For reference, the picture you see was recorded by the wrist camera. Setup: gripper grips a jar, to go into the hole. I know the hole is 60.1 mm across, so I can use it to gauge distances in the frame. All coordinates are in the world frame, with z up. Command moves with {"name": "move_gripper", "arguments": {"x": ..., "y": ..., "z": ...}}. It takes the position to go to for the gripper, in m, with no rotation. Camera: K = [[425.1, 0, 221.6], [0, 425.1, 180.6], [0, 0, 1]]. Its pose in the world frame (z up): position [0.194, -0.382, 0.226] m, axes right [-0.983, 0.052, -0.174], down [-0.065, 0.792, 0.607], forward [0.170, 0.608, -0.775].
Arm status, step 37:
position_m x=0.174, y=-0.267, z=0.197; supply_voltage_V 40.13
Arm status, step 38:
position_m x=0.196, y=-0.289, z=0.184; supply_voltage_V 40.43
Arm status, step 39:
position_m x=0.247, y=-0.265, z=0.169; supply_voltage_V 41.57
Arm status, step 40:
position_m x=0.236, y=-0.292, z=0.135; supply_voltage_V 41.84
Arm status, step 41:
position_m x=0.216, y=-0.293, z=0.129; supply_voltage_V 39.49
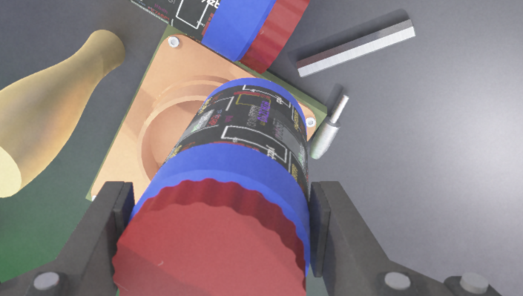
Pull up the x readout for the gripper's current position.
0.216
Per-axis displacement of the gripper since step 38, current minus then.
x=0.020, y=-0.004, z=-0.055
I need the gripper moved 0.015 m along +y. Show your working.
Now at x=0.216, y=-0.293, z=0.129
Move by x=0.000, y=0.015, z=0.000
x: 0.216 + 0.000 = 0.216
y: -0.293 + 0.015 = -0.278
z: 0.129 + 0.000 = 0.129
=> {"name": "move_gripper", "arguments": {"x": 0.216, "y": -0.278, "z": 0.129}}
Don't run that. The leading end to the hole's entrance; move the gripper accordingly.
{"name": "move_gripper", "arguments": {"x": 0.242, "y": -0.276, "z": 0.129}}
